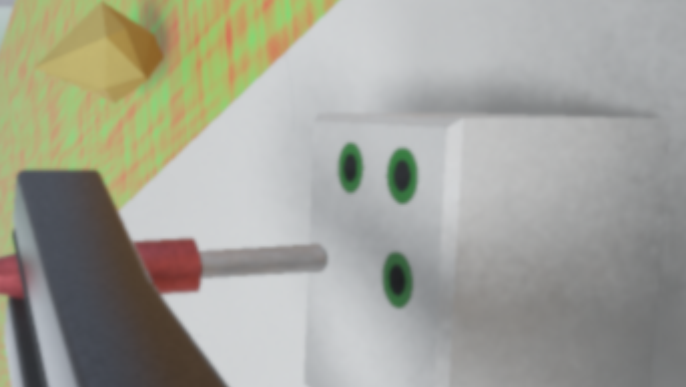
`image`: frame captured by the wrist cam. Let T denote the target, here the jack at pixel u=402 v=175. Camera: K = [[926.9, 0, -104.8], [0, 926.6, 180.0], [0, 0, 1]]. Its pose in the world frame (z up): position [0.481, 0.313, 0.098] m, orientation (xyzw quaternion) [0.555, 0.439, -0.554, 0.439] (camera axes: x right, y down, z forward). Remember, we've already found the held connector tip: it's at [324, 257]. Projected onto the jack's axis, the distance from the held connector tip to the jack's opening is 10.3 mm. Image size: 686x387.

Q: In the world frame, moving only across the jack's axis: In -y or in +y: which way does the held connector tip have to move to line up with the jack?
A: +y
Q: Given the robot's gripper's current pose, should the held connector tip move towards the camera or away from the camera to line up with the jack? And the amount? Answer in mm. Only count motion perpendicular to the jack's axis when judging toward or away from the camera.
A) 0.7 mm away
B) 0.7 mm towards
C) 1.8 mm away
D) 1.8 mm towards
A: D
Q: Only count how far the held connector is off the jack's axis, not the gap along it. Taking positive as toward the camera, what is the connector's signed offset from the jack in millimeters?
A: -1.8 mm
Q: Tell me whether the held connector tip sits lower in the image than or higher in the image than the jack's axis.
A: lower
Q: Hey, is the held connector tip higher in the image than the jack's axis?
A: no
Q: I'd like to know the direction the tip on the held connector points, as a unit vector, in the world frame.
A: [-0.05, 0.07, -1.00]
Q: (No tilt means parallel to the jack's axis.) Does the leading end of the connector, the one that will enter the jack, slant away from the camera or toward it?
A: toward
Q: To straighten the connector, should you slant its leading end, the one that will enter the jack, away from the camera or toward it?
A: away
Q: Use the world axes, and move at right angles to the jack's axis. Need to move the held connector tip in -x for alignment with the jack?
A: yes
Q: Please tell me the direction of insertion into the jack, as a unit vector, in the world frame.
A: [0.00, 0.00, -1.00]
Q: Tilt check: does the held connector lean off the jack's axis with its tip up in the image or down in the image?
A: up
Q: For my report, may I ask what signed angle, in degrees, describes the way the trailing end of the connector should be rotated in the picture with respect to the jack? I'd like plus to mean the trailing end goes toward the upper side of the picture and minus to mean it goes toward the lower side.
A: +3°
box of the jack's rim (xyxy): [393, 159, 411, 192]
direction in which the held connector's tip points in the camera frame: [1.00, -0.06, -0.06]
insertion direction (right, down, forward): [1.00, 0.00, 0.00]
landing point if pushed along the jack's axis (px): [397, 257]
